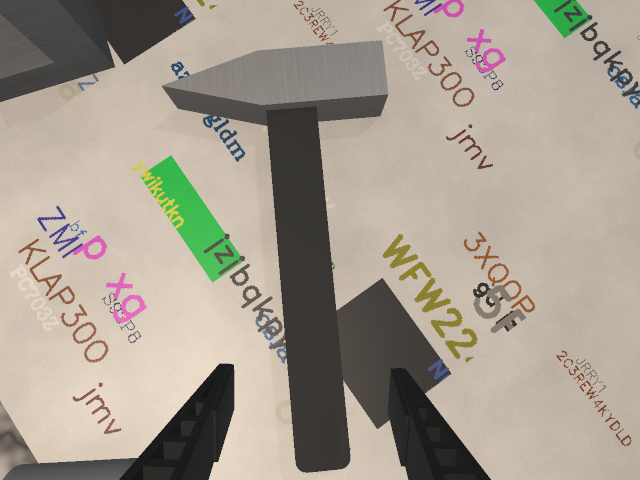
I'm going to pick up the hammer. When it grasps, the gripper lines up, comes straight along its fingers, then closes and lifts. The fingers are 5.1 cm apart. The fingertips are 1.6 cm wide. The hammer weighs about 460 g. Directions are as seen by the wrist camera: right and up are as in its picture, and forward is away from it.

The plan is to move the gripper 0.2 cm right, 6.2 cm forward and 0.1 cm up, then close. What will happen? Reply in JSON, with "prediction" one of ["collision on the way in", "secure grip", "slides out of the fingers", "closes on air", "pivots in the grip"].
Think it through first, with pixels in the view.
Open fingertips: (264, 342) and (374, 345)
Their height above the table: 0.6 cm
Way in: clear.
The fingers overlap it by 1.7 cm from their tips.
Width at the pads: 2.5 cm
Once gripped, the pads press on it about 10° from head-on.
Weight: about 460 g
Center of mass: (297, 105)
That's more twist than the pads can resist.
Answer: {"prediction": "pivots in the grip"}
